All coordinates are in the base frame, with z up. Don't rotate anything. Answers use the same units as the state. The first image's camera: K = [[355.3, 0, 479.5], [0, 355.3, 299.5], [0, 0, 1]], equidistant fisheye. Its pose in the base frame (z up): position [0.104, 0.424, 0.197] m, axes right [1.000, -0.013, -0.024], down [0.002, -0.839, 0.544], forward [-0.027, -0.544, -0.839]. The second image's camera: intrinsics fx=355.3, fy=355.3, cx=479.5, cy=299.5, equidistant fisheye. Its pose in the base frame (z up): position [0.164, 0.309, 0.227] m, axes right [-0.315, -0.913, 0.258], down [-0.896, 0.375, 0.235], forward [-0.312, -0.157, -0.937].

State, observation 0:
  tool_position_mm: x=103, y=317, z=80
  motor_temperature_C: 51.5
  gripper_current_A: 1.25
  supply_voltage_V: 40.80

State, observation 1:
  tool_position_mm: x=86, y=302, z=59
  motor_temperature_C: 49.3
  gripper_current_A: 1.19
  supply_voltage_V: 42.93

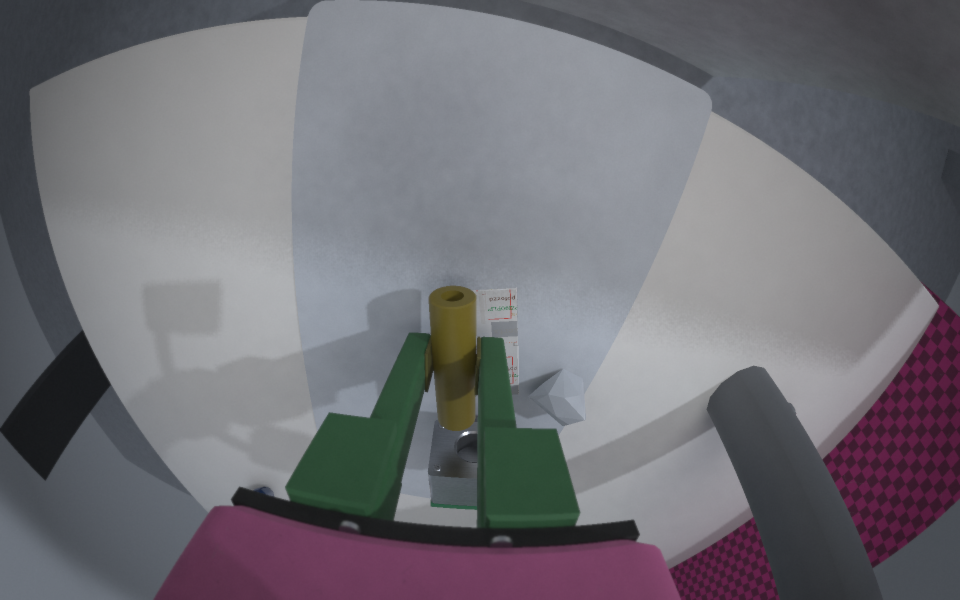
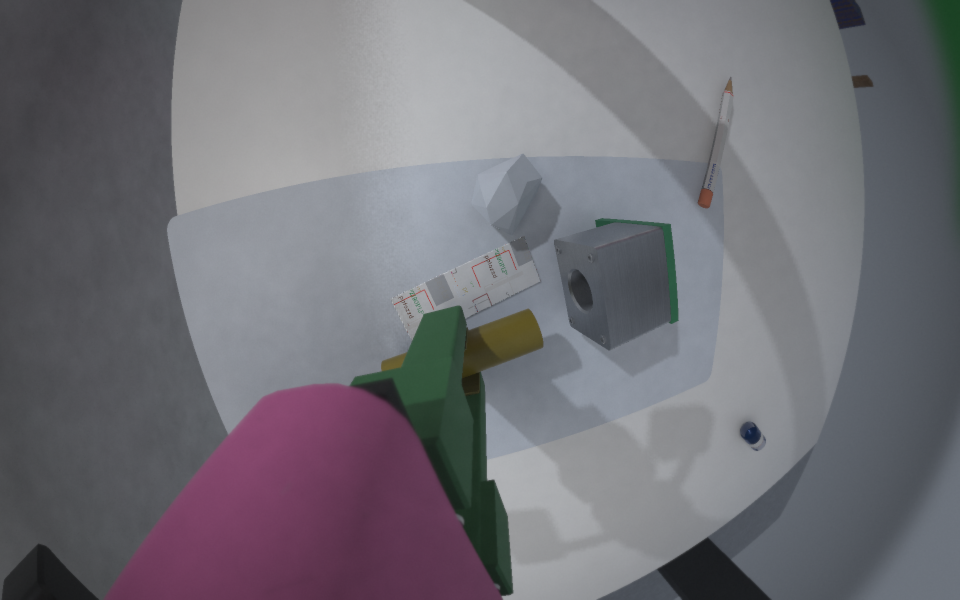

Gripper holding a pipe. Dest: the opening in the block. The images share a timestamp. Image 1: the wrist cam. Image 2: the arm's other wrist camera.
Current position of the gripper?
x=86, y=302, z=59
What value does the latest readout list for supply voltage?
42.93 V
